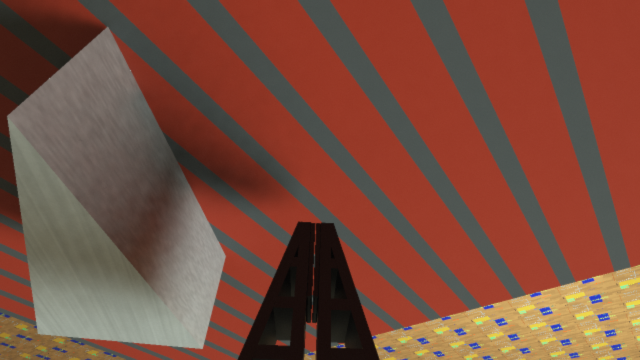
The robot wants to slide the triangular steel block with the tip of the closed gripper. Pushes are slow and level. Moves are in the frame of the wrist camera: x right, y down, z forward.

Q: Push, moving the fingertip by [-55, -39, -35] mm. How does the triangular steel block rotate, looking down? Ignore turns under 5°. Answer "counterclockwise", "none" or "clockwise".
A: counterclockwise

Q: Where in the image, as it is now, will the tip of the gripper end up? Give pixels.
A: [61, 85]

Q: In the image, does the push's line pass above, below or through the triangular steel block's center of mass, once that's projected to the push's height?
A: Above it
